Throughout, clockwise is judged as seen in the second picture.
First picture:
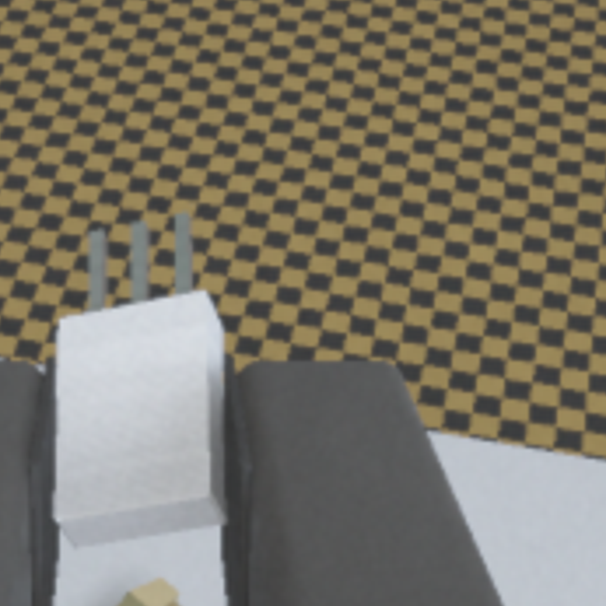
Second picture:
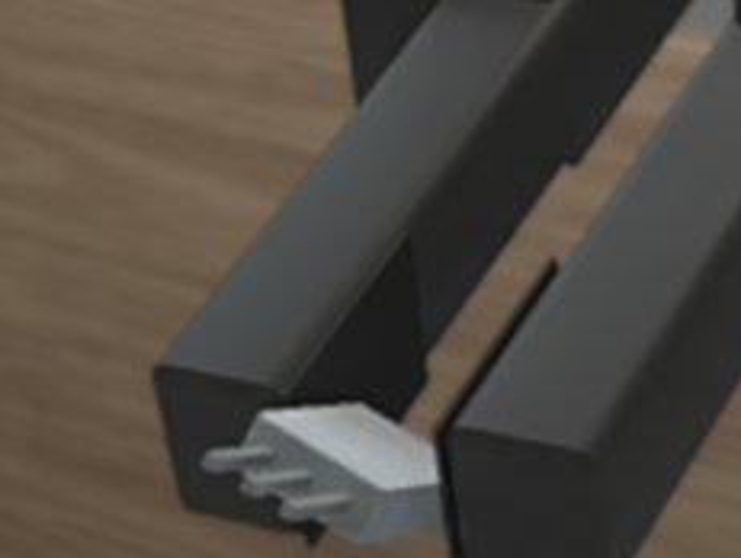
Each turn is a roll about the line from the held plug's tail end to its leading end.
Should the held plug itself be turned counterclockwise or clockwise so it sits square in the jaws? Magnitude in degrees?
18° counterclockwise
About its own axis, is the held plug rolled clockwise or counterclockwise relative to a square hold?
clockwise
